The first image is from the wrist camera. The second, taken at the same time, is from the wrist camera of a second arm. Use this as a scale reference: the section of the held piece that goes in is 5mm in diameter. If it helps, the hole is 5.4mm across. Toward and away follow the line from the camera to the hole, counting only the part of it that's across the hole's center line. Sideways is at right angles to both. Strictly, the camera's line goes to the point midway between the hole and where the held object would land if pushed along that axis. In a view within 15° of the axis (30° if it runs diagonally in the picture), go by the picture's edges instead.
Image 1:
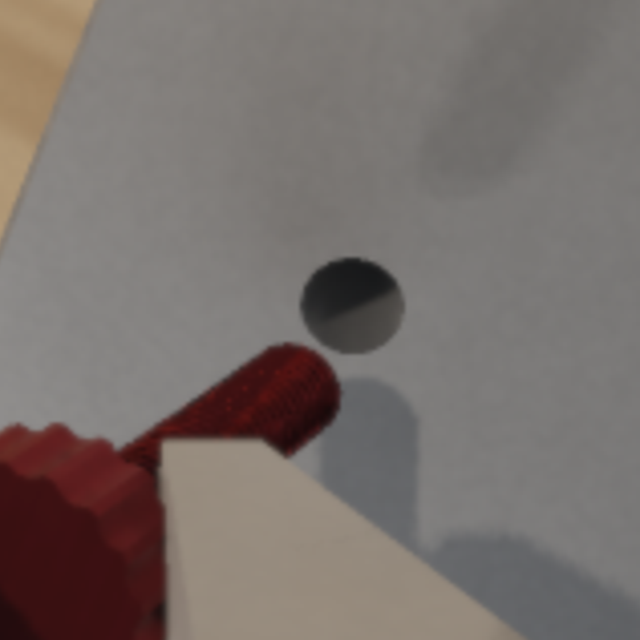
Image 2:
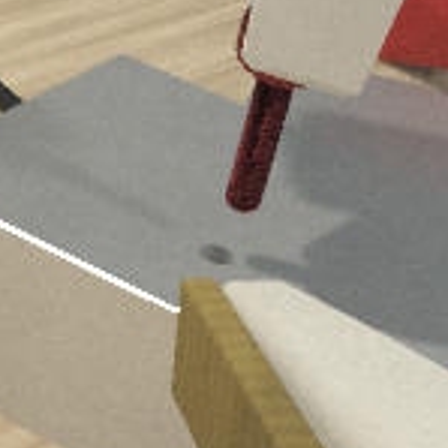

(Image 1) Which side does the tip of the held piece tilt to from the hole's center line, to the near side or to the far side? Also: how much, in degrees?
0°
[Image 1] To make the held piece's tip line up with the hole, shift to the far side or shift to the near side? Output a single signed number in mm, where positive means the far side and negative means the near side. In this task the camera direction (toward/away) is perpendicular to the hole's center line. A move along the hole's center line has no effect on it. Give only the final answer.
-1.2
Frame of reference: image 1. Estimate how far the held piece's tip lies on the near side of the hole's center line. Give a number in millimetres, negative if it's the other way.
-1.2
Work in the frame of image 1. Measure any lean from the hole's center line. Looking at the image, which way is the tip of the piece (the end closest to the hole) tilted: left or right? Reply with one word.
right
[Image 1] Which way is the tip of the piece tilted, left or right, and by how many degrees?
Right, 18 degrees
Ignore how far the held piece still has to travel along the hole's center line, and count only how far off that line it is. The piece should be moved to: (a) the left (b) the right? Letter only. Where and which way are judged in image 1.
b
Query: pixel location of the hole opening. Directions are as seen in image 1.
(352, 306)
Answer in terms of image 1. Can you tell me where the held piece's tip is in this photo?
(295, 389)
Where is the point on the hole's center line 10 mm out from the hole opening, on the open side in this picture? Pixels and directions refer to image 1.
(339, 375)
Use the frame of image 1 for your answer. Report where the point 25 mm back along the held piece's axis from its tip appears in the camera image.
(58, 566)
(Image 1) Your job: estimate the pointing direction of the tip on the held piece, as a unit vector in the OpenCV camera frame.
[0.48, -0.24, 0.84]
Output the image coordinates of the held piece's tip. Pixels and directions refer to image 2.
(242, 201)
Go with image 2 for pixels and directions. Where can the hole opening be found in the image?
(216, 254)
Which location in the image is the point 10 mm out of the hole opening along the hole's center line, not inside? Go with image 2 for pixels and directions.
(236, 191)
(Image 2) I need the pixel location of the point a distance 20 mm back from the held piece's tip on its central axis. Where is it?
(274, 87)
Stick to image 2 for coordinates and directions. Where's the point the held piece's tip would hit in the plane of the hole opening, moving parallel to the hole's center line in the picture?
(222, 263)
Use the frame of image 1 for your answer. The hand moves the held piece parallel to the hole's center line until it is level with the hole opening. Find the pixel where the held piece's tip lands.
(310, 320)
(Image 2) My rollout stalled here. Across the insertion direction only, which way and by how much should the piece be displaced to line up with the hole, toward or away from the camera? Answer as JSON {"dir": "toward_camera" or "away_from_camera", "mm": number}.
{"dir": "away_from_camera", "mm": 2.0}
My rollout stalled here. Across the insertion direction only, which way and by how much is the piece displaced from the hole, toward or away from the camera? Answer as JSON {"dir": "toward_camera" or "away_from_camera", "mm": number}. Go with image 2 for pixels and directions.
{"dir": "toward_camera", "mm": 2.0}
